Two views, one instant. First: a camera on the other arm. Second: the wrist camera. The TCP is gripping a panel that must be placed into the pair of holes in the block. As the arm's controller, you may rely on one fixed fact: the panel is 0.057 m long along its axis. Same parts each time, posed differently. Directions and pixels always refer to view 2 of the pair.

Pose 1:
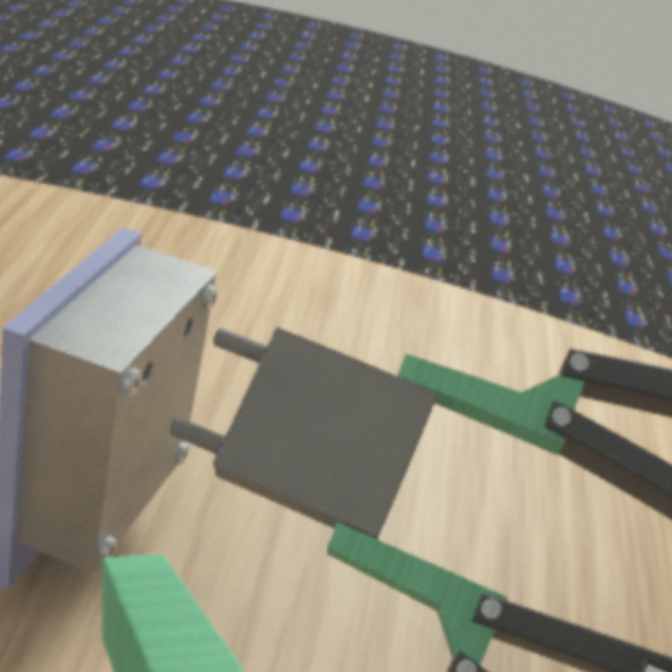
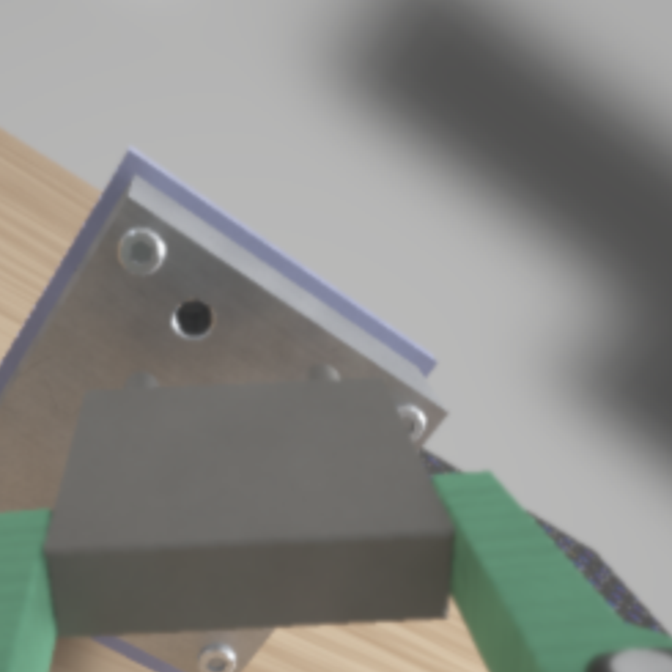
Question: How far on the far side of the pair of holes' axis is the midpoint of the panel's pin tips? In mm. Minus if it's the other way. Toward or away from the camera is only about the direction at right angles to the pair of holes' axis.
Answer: -1.6
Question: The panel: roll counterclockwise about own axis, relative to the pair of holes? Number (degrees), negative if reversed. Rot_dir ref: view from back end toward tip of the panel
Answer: 36

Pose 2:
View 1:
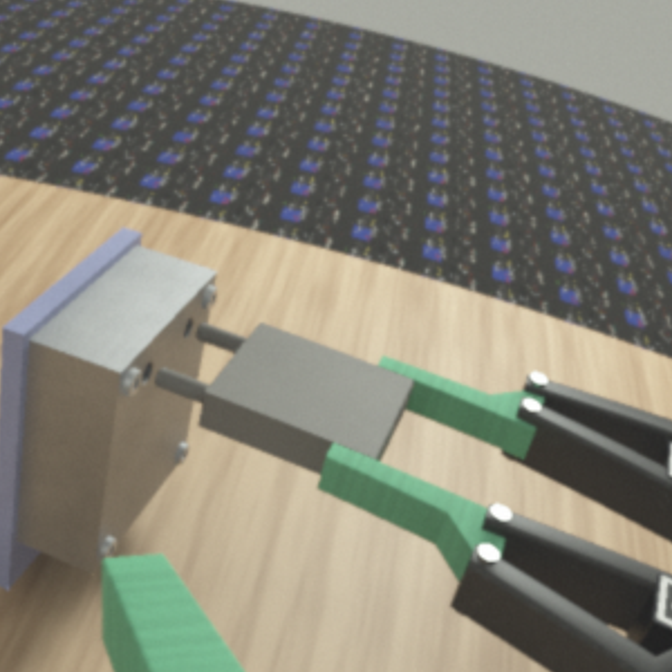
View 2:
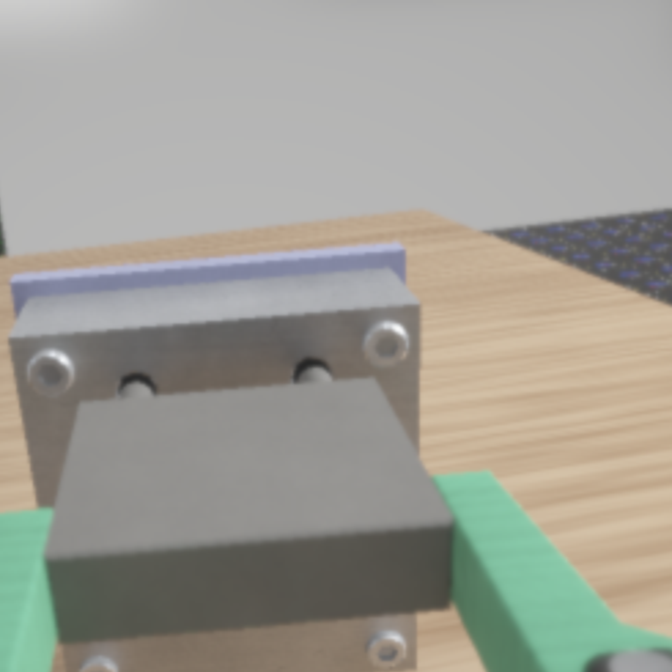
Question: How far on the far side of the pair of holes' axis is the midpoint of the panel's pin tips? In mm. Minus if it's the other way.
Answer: 0.0
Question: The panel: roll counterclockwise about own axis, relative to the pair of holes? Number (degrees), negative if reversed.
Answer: 0

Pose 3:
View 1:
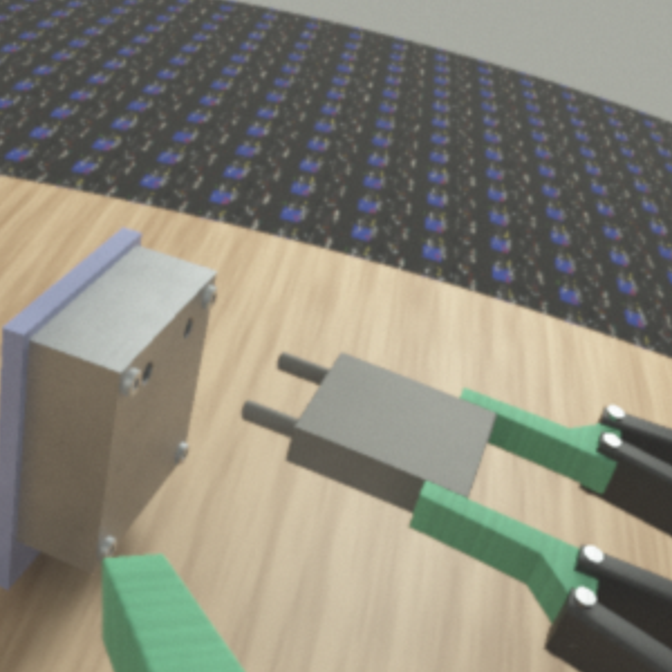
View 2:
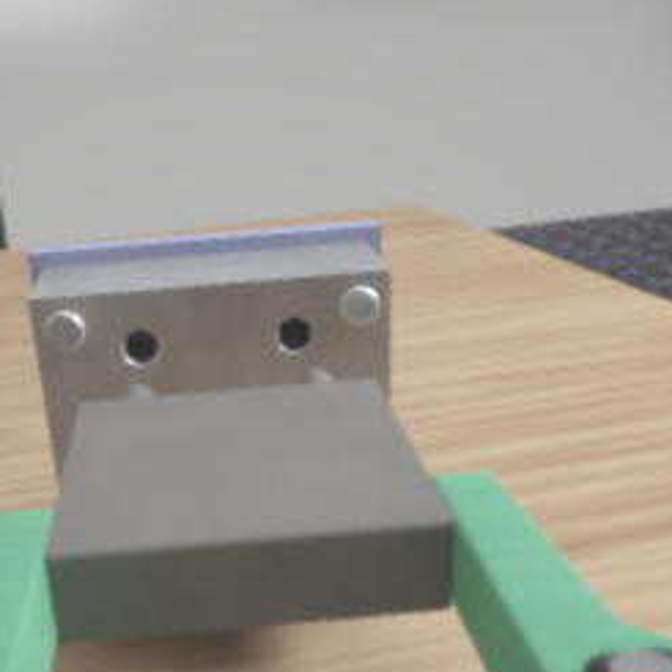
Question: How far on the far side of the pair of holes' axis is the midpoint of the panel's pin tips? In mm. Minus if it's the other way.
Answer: 0.1
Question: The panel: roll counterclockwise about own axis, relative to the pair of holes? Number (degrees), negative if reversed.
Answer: 0
